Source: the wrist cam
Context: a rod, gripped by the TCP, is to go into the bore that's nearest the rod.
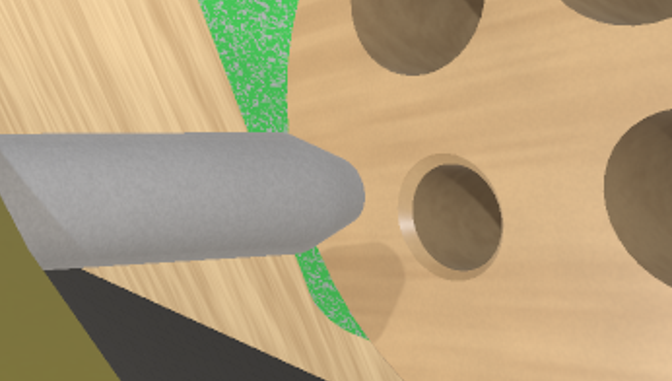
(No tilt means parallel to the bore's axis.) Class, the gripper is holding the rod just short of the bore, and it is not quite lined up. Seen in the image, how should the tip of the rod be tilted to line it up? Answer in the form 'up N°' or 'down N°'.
down 5°
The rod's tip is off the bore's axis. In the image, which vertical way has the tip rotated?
Up
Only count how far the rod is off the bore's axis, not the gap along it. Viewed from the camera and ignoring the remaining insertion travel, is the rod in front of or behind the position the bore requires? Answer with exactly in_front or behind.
in_front
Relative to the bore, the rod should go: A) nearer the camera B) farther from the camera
B
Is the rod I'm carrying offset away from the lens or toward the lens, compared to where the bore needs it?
It's offset toward the lens.
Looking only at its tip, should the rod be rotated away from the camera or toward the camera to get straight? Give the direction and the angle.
Toward the camera, 3°
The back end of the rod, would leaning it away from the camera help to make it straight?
Yes
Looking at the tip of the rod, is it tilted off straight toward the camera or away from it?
Away
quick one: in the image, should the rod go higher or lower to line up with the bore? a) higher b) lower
b
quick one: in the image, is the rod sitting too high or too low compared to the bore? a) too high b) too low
a
